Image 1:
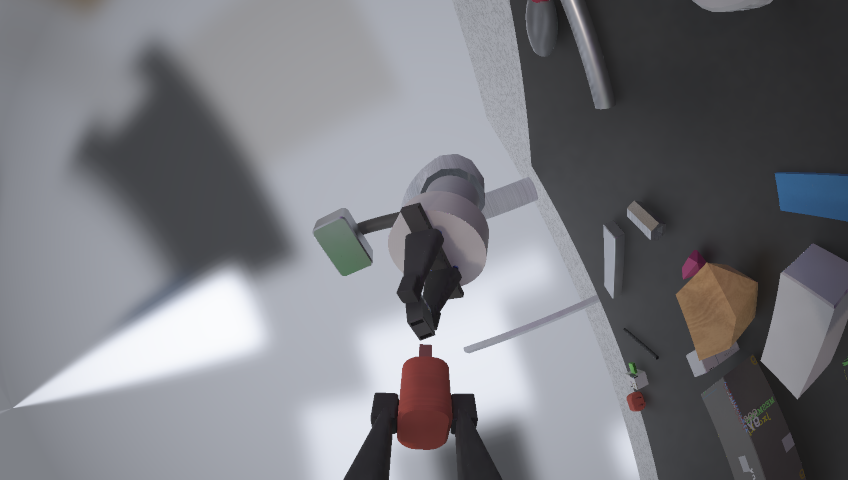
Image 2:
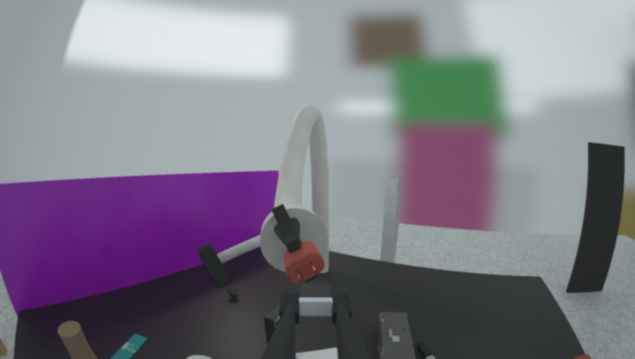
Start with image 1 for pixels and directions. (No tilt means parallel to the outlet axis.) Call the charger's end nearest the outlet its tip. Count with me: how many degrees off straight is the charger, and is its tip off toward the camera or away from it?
10 degrees, away from the camera.

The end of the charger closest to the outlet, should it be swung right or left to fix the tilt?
It should be swung left.

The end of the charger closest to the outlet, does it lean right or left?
It leans right.

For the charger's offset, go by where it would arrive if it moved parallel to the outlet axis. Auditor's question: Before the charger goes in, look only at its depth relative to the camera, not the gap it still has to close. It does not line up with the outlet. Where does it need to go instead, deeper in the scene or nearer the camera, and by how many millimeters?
Deeper in the scene, 5 mm

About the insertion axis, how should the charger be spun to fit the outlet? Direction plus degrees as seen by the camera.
CCW 28°
